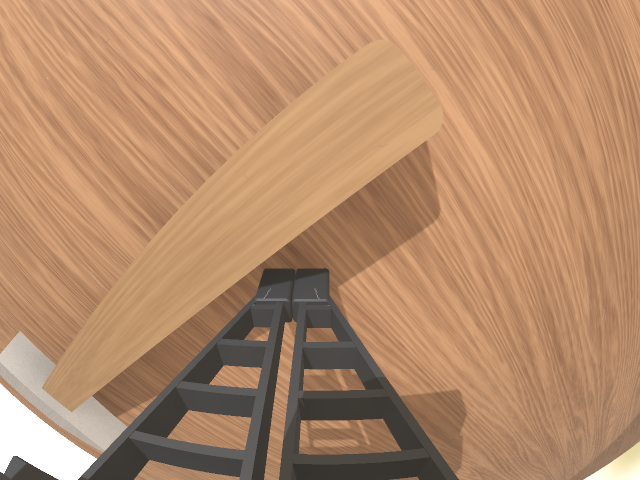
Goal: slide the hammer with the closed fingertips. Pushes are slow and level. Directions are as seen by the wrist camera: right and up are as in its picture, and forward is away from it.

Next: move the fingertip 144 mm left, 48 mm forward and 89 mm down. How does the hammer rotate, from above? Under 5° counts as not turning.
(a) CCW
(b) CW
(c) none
c

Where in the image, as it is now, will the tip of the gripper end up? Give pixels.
(88, 394)
